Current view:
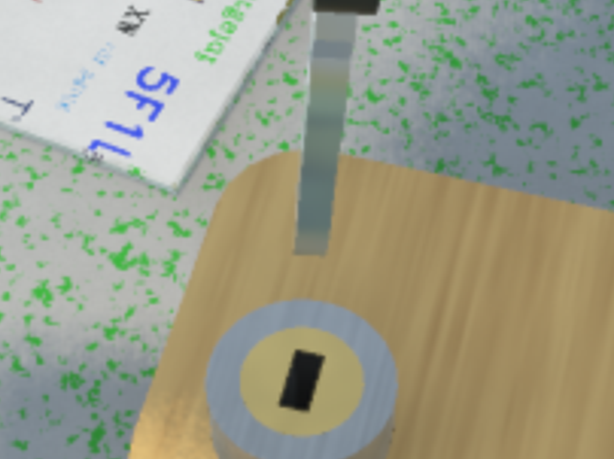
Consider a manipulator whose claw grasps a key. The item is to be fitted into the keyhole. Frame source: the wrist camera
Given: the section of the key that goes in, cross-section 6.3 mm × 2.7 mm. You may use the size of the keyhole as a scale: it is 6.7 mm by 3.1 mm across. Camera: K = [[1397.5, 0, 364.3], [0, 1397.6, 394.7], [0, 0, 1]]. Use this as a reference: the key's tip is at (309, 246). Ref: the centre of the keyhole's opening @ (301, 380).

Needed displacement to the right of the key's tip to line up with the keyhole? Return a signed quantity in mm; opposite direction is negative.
-0.7
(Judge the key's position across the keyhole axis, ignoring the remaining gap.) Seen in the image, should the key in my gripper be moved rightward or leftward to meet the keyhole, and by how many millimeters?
Leftward, 0.7 mm
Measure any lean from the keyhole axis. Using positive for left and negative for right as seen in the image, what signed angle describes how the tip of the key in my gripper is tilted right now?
3.5°
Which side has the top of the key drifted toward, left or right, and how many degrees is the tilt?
Right, 3.5°
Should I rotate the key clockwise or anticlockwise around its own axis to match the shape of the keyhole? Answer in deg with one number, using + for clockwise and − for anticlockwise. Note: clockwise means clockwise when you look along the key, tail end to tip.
13.5
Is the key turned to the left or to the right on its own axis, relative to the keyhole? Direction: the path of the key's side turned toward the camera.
Right
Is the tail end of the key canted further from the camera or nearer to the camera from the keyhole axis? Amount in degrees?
0.7° further
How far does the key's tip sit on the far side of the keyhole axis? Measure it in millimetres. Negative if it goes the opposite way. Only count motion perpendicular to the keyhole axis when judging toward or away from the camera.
-0.2
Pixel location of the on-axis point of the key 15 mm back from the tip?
(322, 129)
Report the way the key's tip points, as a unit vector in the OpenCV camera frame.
[-0.10, 0.49, 0.87]
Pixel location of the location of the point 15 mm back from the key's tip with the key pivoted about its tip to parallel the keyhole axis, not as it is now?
(309, 130)
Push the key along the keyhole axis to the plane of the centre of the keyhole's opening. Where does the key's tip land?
(309, 382)
